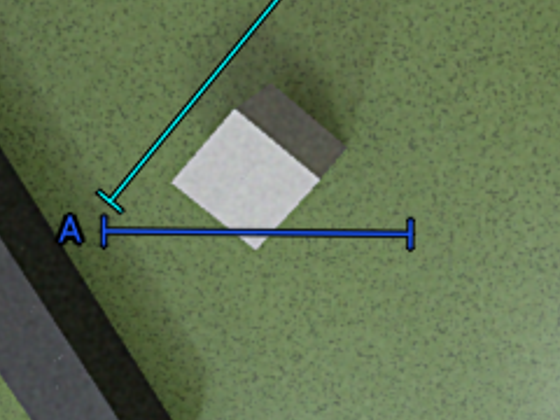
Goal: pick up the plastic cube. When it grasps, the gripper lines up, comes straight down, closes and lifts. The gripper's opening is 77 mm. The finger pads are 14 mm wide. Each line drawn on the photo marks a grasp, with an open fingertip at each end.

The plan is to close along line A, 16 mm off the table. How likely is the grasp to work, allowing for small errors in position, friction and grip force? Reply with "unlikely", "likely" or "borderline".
unlikely
